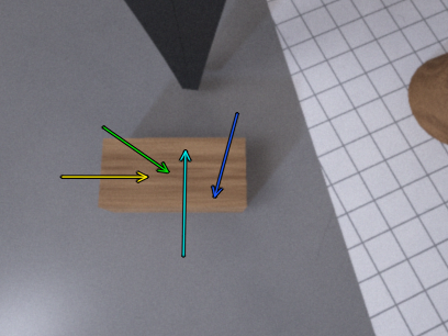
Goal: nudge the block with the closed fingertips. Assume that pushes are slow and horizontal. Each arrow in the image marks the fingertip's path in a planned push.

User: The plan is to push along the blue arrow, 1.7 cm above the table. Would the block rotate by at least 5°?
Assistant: Yes
